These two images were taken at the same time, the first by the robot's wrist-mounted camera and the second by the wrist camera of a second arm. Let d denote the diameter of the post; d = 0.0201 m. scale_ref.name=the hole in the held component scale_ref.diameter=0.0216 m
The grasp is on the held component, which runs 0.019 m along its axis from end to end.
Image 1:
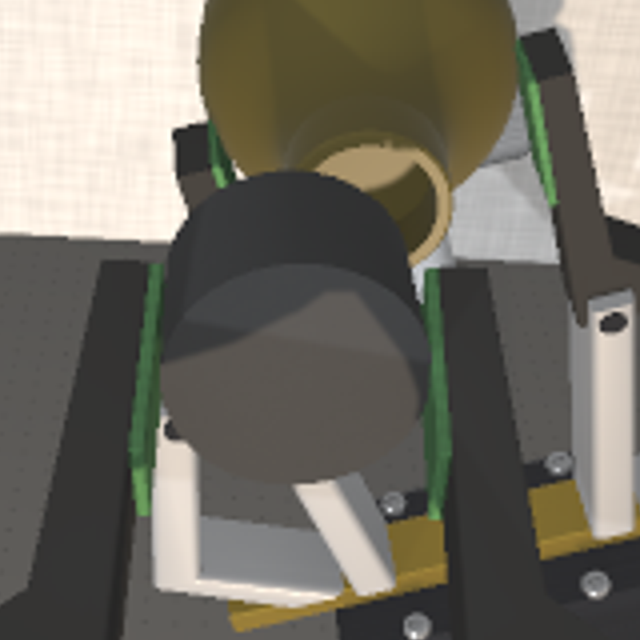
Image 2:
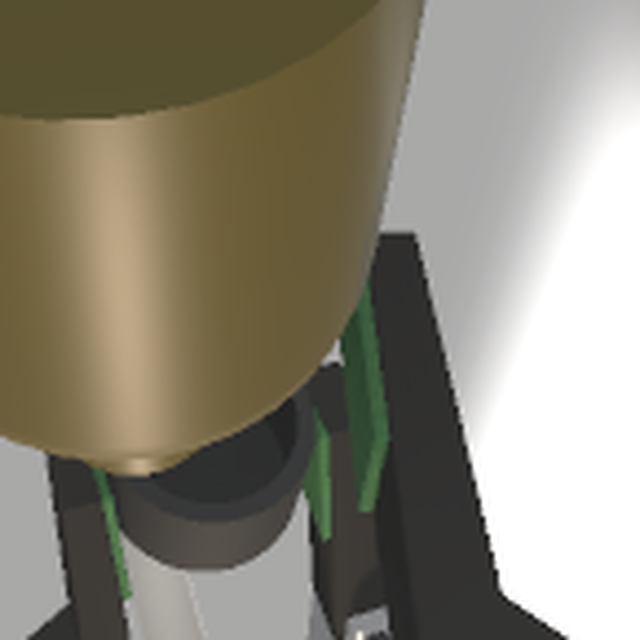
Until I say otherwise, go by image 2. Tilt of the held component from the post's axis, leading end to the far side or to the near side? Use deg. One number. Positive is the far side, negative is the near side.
1
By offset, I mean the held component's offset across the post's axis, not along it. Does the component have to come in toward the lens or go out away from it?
in
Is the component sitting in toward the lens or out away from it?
out
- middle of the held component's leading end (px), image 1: (288, 276)
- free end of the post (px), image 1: (368, 208)
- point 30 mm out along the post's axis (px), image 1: (379, 357)
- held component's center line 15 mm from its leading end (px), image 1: (295, 358)
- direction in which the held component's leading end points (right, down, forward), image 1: [-0.07, -0.51, 0.86]
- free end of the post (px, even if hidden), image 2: (134, 390)
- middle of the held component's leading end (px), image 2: (210, 419)
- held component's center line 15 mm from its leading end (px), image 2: (202, 465)
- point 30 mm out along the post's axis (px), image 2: (142, 485)
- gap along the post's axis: 1.7 cm
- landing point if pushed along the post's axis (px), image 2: (211, 361)
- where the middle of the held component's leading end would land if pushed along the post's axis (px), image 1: (290, 200)
